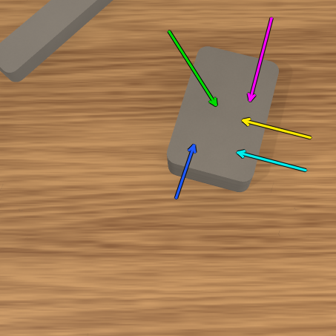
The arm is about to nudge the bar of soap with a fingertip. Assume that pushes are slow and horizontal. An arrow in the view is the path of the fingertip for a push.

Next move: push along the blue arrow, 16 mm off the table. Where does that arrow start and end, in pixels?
From (176, 197) to (193, 145)

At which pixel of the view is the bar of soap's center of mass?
(223, 118)

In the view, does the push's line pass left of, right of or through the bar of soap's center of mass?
Left of it

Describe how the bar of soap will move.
It slides, and turns clockwise by about 20° (seen from above).
